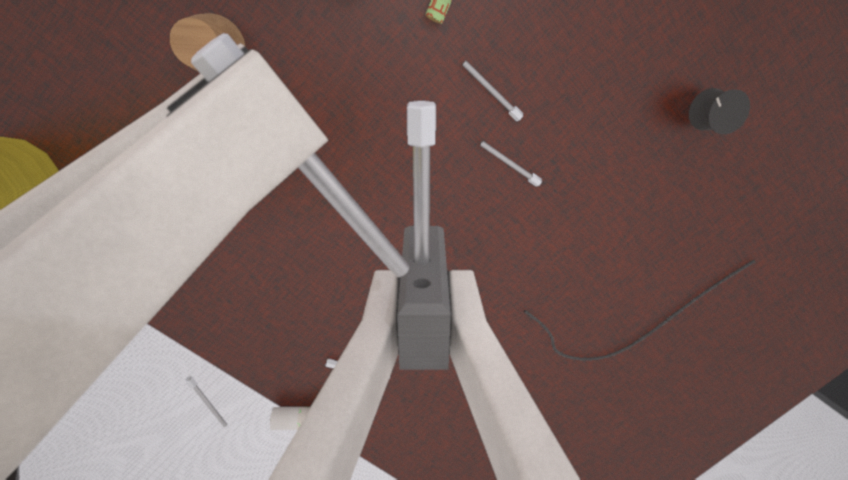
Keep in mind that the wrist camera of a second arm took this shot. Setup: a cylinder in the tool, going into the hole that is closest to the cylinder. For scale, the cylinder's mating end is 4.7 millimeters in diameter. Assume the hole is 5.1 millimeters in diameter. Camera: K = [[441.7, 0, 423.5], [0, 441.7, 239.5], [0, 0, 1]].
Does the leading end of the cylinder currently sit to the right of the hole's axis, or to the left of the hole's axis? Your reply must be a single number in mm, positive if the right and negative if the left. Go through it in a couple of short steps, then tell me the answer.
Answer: Leading end at (402, 270), hole at (421, 282)
Gap along the axis ≈ 6.8 mm
Pushed straight in, it lands at (403, 291)
Its miss has a component of 18.8 px to the left
Scale that way ≈ 3.55 px/mm
Offset = 18.8 / 3.55 = 5.3 mm
=> -5.3

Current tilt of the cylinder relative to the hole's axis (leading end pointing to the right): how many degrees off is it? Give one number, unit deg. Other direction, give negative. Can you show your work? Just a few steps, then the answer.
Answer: Leading end at (402, 270)
50 mm back along its center line: (275, 124)
If it were straight, that would be at (396, 75)
The difference has a component of 117.8 px to the left
At about 4.83 px/mm, that's 117.8 / 4.83 = 24.4 mm
Its tail end leans asin(24.4 / 50) = 29° that way, so its leading end points to the right
=> 29

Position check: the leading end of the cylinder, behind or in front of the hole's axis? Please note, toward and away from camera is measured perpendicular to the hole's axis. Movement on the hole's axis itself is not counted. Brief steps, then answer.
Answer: Leading end at (402, 270), hole at (421, 282)
Gap along the axis ≈ 6.8 mm
Pushed straight in, it lands at (403, 291)
Its miss has a component of 7.8 px toward the viewer
Scale that way ≈ 2.07 px/mm
Offset = 7.8 / 2.07 = 3.8 mm
=> in front

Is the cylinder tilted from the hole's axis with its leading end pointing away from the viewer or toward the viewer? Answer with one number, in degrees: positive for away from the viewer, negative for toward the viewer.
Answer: 13
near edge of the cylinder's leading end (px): (403, 275)
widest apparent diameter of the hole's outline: 18 px
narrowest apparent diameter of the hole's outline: 10 px
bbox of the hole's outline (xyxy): [412, 277, 430, 288]
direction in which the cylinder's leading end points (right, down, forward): [0.48, 0.63, 0.61]
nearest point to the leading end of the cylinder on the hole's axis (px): (421, 262)
